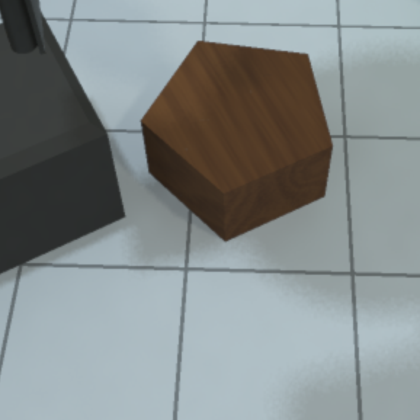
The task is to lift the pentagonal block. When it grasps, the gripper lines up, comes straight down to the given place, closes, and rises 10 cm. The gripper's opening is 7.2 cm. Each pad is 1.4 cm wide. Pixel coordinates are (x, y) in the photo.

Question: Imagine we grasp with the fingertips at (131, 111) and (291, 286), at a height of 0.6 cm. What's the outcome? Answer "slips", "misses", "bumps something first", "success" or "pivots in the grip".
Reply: success
